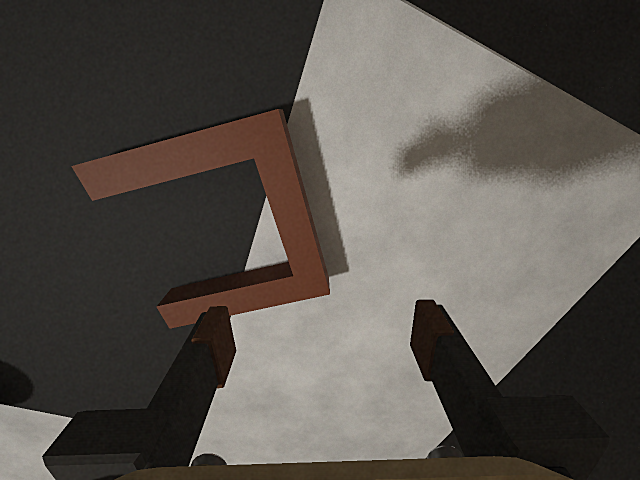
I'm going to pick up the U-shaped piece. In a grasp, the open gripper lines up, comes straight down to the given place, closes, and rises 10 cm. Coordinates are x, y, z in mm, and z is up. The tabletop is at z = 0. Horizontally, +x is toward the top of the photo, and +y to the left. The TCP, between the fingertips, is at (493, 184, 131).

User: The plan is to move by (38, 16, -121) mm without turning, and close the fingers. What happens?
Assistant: A finger hits the U-shaped piece on the way in.

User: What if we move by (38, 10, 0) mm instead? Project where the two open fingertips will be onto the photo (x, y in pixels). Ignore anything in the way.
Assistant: (179, 221) and (395, 215)

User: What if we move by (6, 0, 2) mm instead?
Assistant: (228, 318) and (416, 312)

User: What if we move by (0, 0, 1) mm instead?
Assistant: (232, 330) and (412, 324)

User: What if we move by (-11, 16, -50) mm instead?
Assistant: (231, 277) and (348, 274)
